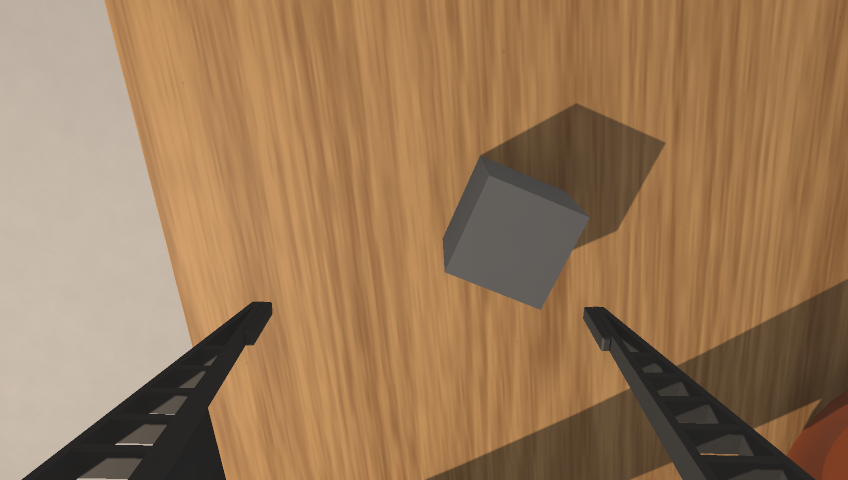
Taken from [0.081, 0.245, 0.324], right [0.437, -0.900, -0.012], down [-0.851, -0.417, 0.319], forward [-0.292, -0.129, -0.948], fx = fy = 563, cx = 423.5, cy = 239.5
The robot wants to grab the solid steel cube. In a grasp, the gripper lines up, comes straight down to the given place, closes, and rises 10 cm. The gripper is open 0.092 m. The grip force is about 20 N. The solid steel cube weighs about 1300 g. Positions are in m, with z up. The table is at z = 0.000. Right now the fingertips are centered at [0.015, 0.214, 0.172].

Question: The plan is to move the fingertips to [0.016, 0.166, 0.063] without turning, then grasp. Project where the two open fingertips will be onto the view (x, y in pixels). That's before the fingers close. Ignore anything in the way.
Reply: [423, 250] and [610, 253]

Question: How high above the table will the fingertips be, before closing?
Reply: 0.063 m

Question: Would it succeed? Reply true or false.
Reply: false
